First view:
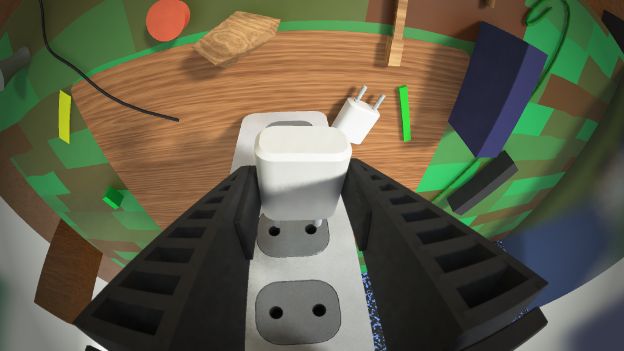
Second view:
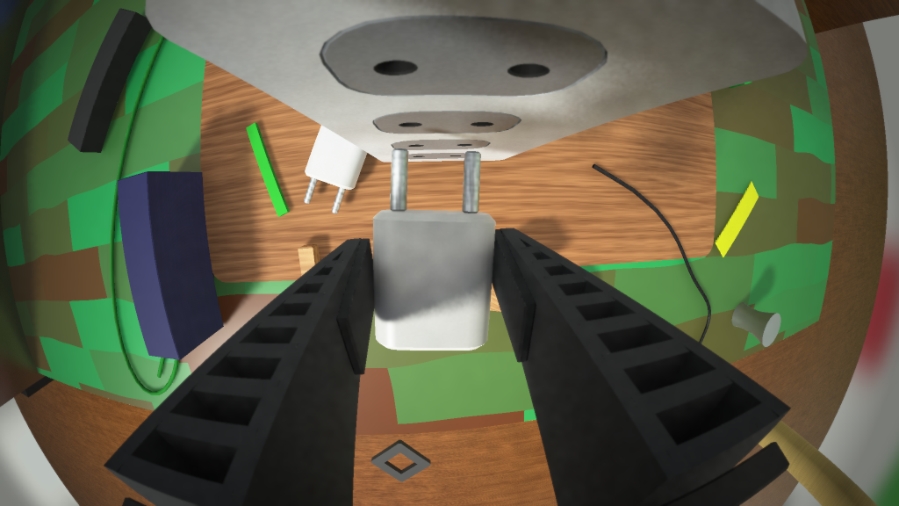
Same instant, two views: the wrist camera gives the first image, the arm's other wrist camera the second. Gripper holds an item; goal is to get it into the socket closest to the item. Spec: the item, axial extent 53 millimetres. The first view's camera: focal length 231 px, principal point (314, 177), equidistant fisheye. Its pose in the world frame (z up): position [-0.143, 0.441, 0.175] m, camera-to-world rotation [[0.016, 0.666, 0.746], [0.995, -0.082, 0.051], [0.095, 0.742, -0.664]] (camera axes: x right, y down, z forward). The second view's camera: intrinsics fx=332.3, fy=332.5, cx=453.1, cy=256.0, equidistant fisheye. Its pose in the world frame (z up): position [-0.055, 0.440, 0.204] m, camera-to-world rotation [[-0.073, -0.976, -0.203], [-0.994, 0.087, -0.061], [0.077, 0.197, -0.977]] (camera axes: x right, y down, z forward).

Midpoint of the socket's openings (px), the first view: (292, 230)
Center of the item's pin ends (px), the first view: (297, 224)

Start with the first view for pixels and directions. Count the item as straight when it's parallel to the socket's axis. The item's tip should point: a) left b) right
b

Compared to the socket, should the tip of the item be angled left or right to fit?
Right.
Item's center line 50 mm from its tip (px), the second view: (431, 331)
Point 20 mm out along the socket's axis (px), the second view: (447, 198)

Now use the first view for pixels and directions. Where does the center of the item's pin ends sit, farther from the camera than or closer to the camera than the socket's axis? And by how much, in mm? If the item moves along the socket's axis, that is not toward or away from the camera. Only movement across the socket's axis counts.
Closer, 1 mm
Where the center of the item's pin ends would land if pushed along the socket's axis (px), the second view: (436, 123)
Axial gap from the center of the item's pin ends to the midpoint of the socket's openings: 7 mm
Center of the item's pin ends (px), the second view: (436, 150)

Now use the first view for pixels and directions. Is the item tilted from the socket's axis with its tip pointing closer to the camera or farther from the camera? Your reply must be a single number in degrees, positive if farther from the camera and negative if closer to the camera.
-0.1
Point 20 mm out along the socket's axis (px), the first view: (290, 208)
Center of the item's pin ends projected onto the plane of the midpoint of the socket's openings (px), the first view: (297, 231)
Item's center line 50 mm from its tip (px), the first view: (303, 144)
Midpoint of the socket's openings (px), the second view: (446, 124)
